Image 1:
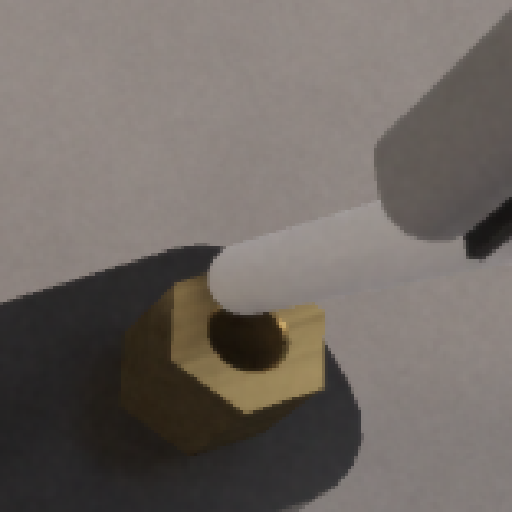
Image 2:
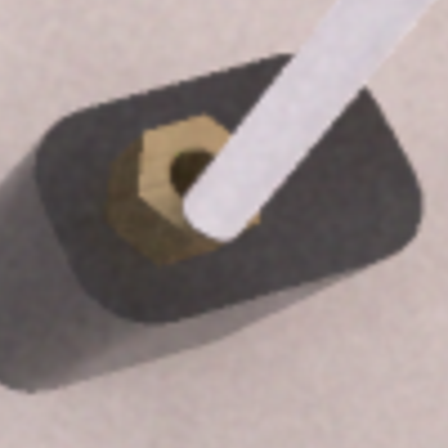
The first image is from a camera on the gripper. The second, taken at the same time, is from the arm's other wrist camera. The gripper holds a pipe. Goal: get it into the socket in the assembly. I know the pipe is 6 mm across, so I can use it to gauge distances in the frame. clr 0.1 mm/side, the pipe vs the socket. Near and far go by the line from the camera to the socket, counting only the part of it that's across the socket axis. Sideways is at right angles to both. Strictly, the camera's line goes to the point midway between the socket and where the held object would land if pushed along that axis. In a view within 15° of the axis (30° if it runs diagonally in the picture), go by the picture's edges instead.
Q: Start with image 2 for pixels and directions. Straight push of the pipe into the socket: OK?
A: No. Tilt the pipe's rear end 9 degrees left and 19 degrees down in the image, pivoting on its tip. Shift the pipe 4 mm up in the image. Then slide it straight in.
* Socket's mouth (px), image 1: x=247, y=335
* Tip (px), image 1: x=246, y=278
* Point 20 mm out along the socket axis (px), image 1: x=373, y=227
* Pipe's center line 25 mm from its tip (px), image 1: x=371, y=247
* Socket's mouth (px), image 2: x=200, y=176
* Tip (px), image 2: x=212, y=214
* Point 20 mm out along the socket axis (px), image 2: x=286, y=112
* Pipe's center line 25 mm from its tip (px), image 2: x=341, y=53
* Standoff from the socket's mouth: 2 mm
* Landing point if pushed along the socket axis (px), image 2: x=206, y=218
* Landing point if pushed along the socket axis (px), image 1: x=238, y=286
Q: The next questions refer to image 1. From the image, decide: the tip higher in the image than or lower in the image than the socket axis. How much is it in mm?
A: Higher, 3 mm
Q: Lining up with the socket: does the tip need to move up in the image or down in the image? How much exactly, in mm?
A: Down, 3 mm
